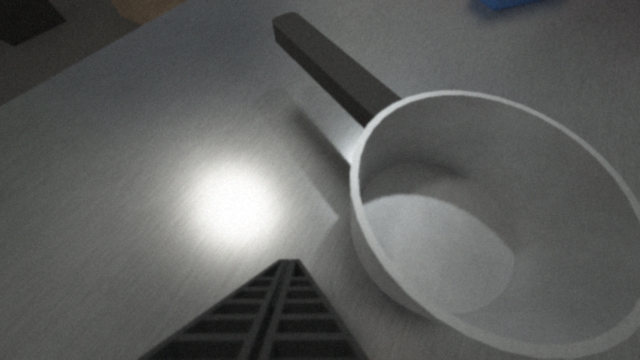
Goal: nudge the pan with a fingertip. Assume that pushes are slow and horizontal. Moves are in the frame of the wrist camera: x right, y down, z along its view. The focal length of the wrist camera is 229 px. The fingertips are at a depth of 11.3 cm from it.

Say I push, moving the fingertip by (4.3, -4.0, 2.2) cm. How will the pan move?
It slides, and turns clockwise by about 10° (seen from above).

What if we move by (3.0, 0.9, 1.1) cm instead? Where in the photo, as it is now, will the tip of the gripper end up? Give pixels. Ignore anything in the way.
(346, 276)

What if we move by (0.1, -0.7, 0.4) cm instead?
(293, 250)

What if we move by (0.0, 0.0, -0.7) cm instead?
(287, 273)

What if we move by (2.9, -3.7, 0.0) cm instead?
(348, 193)

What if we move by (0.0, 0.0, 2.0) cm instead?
(294, 254)

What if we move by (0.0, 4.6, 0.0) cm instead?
(289, 359)
